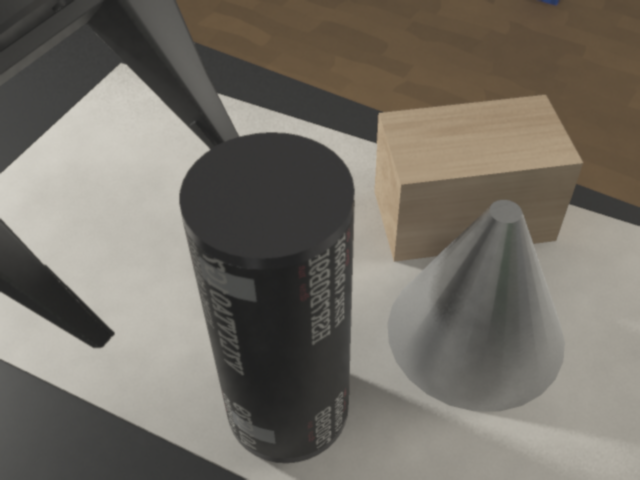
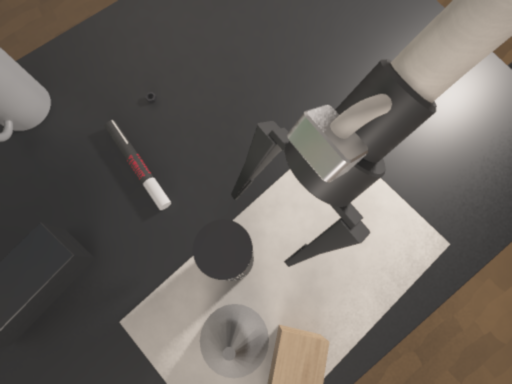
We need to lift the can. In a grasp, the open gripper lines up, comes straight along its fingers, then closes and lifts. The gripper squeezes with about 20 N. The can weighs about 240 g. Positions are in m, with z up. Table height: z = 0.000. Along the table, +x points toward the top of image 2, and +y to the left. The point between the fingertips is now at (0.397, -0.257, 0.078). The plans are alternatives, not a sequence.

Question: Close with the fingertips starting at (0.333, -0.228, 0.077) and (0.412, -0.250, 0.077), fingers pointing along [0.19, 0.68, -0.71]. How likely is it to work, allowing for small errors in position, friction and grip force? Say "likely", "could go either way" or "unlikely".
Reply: could go either way

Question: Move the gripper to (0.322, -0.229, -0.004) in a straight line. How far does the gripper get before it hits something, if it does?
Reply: About 0.049 m

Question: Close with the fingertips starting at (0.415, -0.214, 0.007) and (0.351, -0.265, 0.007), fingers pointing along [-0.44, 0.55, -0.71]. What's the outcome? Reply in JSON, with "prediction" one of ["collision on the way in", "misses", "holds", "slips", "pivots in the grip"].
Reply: {"prediction": "slips"}

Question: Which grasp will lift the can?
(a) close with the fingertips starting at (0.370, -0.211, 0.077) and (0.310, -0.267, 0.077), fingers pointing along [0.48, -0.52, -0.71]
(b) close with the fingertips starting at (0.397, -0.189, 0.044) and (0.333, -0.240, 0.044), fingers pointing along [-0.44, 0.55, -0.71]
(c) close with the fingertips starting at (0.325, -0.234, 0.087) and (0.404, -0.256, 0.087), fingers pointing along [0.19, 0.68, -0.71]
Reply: (b)

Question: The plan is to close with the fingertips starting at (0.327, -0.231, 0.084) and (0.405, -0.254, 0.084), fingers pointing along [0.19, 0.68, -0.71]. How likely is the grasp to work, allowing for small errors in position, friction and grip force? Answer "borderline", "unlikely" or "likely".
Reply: unlikely

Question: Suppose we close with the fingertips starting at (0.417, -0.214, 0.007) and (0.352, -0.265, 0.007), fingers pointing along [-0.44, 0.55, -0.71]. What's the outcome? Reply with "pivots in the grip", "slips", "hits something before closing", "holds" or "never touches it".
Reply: slips

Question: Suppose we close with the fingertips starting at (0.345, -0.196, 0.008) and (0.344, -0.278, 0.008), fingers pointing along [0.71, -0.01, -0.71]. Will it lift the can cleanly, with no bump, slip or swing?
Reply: No.
